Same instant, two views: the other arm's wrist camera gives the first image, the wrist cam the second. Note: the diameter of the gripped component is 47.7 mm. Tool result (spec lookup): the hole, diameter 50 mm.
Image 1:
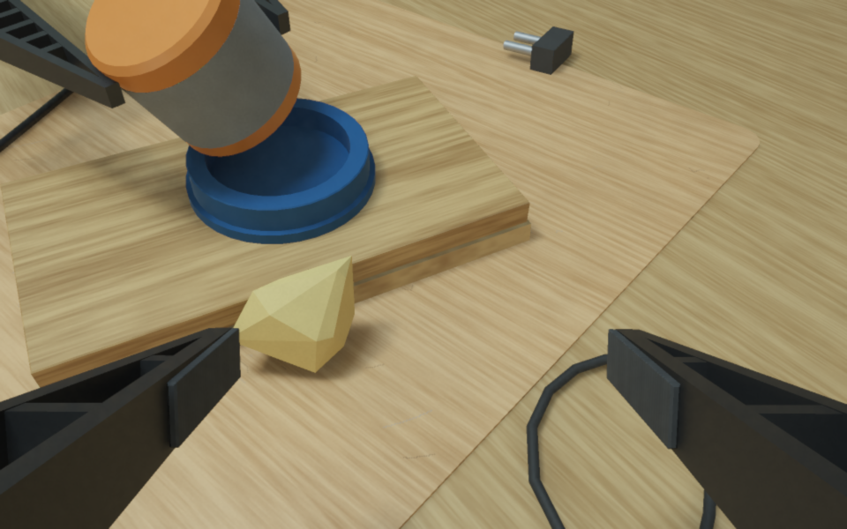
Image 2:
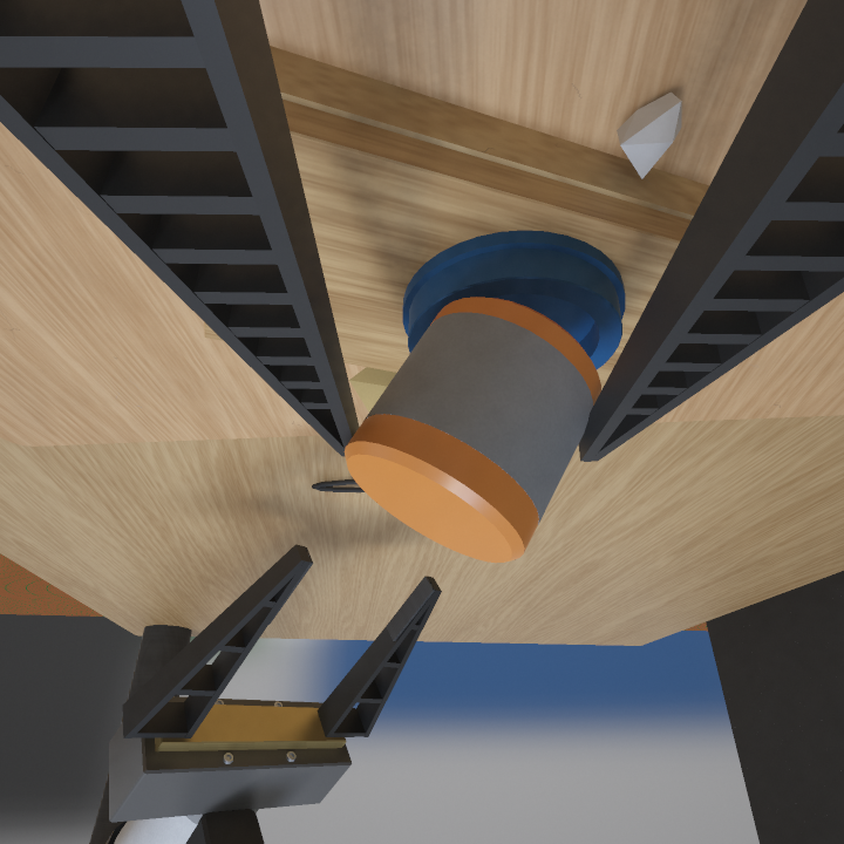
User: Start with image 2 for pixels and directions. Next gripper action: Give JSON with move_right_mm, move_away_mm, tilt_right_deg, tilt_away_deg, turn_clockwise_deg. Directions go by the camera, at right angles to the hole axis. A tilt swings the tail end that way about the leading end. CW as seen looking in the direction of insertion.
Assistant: {"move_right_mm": -0.8, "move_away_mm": 15.2, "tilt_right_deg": 28, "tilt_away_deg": 6, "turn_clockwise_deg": 0}
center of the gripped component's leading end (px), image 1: x=241, y=98
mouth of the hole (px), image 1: x=278, y=148
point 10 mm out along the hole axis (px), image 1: x=274, y=124
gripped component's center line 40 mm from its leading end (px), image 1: x=166, y=20
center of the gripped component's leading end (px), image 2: x=516, y=359
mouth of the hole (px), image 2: x=512, y=347
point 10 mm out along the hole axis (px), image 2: x=514, y=375
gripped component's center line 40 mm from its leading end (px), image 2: x=443, y=483
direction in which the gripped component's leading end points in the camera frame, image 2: [0.50, -0.78, 0.39]
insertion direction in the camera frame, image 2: [0.02, -0.90, 0.43]
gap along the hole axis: 14 mm
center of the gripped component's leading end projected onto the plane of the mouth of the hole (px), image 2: x=513, y=316
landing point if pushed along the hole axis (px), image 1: x=248, y=131
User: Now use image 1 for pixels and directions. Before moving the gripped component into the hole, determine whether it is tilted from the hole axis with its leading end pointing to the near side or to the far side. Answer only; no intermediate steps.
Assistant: far side
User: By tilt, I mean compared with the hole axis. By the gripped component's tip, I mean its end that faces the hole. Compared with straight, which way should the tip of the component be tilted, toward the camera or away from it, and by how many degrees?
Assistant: Toward the camera, 15°
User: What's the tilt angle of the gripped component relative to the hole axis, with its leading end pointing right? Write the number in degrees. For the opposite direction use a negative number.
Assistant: 25
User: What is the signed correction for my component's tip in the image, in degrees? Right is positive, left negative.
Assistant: -25°
